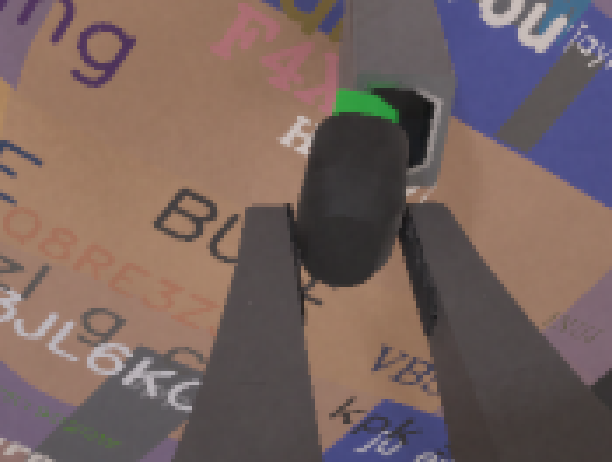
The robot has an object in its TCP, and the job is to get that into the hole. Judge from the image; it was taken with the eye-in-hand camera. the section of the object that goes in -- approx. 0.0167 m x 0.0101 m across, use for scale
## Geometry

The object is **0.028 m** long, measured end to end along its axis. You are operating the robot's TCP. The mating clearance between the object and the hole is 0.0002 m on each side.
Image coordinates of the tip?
(359, 134)
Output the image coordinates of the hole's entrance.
(398, 132)
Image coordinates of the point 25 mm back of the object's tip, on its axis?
(344, 237)
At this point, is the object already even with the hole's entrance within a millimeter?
yes
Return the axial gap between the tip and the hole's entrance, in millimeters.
1 mm
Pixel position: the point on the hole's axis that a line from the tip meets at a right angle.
(398, 135)
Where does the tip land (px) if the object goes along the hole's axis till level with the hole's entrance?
(359, 131)
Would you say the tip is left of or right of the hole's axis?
left
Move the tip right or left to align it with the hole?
right
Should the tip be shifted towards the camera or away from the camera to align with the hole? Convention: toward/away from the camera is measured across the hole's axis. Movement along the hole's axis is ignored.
away
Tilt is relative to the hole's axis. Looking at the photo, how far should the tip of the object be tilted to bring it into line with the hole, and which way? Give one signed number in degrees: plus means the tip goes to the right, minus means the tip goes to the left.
-7°
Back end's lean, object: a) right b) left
b
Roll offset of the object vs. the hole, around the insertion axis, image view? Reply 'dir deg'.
cw 4
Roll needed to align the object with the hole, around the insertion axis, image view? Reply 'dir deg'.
ccw 4
